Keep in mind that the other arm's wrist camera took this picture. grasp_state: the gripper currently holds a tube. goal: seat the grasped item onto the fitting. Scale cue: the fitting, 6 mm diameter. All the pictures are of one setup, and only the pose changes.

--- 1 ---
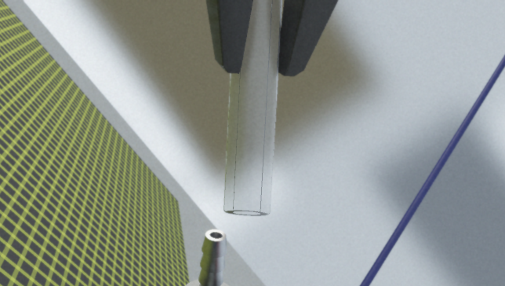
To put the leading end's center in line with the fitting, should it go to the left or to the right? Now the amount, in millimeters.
6.3 mm left
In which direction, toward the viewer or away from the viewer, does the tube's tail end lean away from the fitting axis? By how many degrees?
22 deg away
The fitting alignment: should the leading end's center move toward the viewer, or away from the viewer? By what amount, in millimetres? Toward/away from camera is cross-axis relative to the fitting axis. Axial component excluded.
3.6 mm toward
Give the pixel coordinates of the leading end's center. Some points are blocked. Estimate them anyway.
[246, 213]
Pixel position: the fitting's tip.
[216, 235]
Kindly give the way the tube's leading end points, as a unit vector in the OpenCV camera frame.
[-0.05, 1.00, 0.06]

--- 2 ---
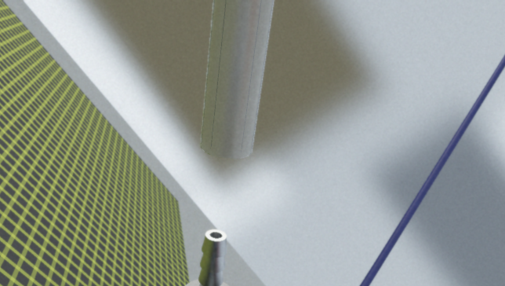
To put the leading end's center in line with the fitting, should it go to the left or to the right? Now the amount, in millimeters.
0.0 mm
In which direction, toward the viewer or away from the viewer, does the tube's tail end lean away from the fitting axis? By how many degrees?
0 deg
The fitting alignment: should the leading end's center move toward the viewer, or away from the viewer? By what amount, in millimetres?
0.0 mm
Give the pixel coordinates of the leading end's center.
[226, 149]
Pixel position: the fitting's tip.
[216, 235]
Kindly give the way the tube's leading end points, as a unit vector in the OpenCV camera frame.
[-0.12, 0.89, 0.43]

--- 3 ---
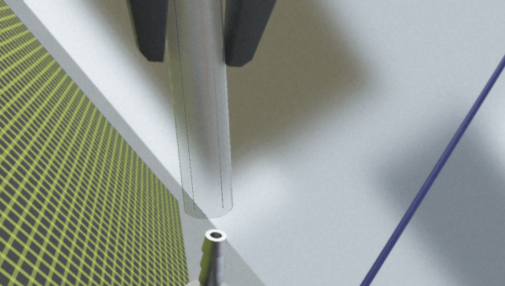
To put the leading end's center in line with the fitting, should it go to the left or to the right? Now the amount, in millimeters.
2.3 mm right
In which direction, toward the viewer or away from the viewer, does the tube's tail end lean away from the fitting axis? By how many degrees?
1 deg away
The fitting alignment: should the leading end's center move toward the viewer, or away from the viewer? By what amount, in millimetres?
0.2 mm away
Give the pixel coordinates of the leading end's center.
[208, 207]
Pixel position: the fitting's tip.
[216, 235]
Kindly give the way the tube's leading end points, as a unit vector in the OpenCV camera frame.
[0.05, 0.91, 0.42]

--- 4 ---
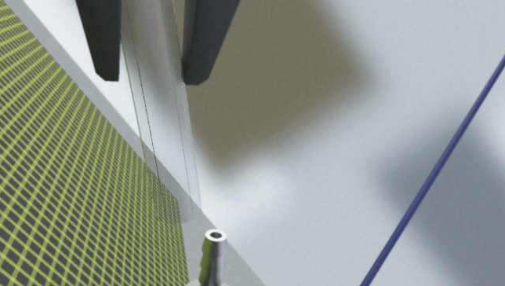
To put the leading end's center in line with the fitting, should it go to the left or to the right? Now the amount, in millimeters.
9.0 mm right
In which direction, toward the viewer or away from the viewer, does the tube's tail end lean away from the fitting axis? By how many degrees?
4 deg toward
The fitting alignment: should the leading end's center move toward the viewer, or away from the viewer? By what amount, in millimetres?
4.6 mm toward
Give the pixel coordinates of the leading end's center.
[178, 211]
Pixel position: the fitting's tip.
[216, 235]
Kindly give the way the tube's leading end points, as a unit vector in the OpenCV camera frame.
[0.08, 0.87, 0.49]

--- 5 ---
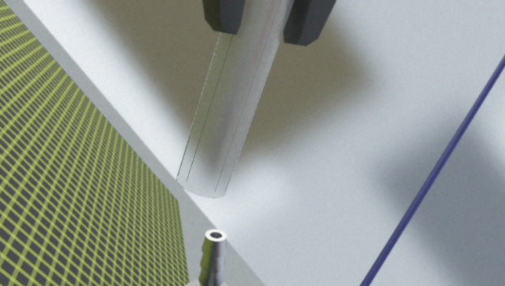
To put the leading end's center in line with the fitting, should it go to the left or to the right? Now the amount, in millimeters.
4.4 mm right
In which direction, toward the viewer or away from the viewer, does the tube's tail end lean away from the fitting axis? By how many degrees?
4 deg away
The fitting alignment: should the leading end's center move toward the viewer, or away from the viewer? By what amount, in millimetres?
2.3 mm away
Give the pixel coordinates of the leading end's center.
[200, 186]
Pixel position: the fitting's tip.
[216, 235]
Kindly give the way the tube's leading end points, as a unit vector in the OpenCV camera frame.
[-0.32, 0.88, 0.35]

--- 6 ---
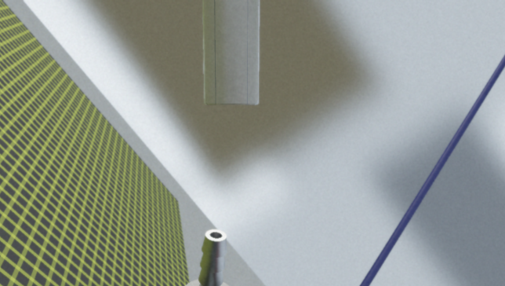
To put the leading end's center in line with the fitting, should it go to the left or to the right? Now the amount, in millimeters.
0.0 mm
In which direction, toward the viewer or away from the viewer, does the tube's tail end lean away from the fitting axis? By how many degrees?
14 deg away
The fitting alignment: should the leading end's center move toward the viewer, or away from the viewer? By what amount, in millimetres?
0.0 mm
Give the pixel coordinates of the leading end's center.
[231, 104]
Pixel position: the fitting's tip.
[216, 235]
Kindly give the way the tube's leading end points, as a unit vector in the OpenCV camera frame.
[0.00, 0.98, 0.20]

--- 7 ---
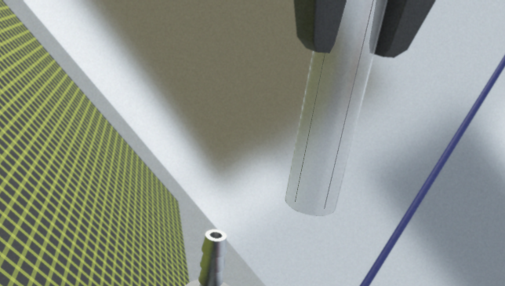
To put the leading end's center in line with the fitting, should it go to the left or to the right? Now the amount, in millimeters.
19.1 mm left
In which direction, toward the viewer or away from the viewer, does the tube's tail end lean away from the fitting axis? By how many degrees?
0 deg
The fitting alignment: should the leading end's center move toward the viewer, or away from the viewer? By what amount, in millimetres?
0.6 mm away
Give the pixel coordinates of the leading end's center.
[309, 204]
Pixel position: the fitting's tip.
[216, 235]
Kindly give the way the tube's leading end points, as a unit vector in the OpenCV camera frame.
[-0.12, 0.89, 0.43]

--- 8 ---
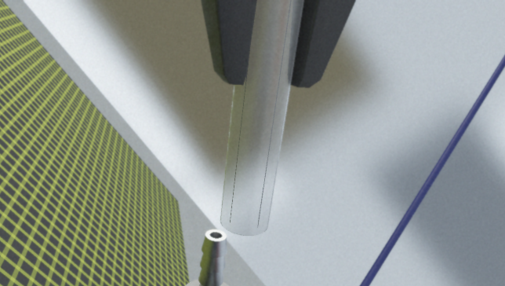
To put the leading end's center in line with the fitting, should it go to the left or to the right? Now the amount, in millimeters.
5.9 mm left
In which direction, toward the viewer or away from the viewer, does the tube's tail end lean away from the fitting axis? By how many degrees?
0 deg
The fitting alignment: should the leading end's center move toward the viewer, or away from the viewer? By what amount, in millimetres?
0.5 mm away
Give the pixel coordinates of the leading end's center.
[244, 223]
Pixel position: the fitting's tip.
[216, 235]
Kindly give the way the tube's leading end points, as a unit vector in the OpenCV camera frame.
[-0.10, 0.90, 0.43]
